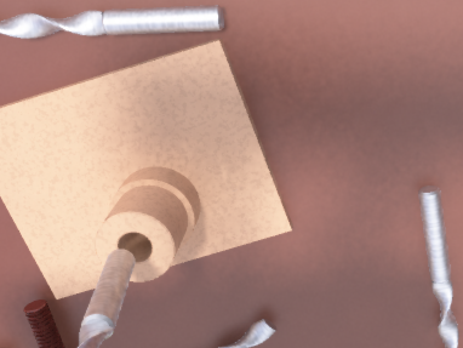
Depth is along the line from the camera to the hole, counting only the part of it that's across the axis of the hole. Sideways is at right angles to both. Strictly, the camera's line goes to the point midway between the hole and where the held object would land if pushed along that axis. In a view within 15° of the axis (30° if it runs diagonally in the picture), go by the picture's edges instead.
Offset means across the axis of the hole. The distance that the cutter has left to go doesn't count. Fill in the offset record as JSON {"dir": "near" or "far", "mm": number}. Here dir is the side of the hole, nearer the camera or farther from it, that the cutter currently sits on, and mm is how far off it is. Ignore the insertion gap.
{"dir": "far", "mm": 1.1}
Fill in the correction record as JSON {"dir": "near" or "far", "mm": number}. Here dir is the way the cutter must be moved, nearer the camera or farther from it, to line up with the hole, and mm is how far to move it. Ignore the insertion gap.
{"dir": "near", "mm": 1.1}
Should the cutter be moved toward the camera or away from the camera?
toward the camera
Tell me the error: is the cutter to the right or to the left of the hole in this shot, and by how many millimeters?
To the left, 1.6 millimeters
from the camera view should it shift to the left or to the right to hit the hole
to the right
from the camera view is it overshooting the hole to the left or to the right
to the left
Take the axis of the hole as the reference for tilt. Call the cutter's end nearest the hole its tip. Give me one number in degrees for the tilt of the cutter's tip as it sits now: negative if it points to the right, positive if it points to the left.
+5°
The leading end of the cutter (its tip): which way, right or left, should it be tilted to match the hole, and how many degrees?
Right, 5°
